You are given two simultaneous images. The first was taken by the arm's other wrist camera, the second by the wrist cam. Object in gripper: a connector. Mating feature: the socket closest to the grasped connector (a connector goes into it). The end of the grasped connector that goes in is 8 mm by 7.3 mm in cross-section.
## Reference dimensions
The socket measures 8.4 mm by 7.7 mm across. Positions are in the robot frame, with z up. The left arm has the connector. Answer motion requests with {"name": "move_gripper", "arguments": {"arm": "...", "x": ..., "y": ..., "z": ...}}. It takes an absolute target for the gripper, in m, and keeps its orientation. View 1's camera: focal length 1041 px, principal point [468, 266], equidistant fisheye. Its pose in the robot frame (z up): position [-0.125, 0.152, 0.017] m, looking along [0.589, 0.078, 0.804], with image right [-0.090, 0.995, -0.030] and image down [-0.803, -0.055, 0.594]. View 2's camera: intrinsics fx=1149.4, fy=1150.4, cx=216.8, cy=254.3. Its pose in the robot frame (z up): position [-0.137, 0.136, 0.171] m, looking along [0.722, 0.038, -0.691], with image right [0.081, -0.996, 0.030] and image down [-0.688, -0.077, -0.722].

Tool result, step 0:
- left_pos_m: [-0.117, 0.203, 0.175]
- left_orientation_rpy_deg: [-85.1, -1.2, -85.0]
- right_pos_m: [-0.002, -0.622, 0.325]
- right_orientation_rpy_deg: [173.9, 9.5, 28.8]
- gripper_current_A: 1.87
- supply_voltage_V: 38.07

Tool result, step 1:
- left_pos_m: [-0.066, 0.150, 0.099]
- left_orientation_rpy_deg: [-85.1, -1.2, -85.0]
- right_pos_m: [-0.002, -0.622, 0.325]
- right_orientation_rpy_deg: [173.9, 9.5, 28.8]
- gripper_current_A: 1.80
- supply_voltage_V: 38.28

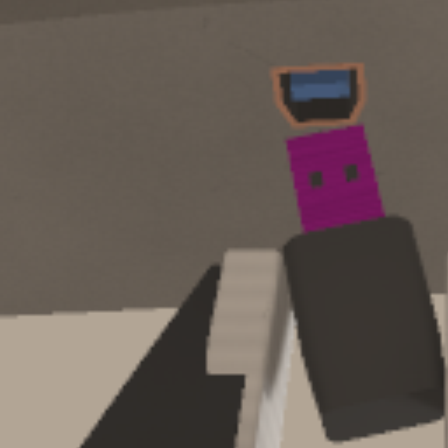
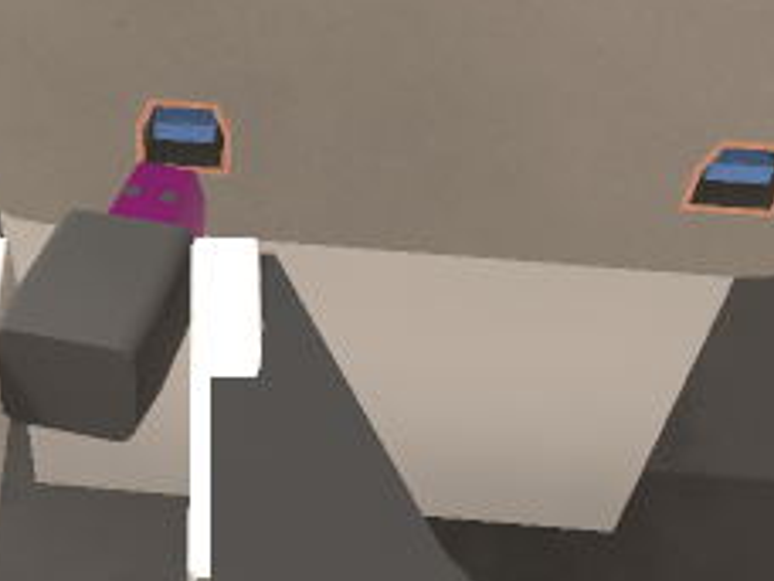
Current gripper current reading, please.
1.80 A

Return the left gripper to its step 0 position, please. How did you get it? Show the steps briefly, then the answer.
Now at [-0.066, 0.150, 0.099]
Move by [-0.051, 0.053, 0.076]
x: -0.066 - 0.051 = -0.117
y: 0.150 + 0.053 = 0.203
z: 0.099 + 0.076 = 0.175
Final answer: {"name": "move_gripper", "arguments": {"arm": "left", "x": -0.117, "y": 0.203, "z": 0.175}}
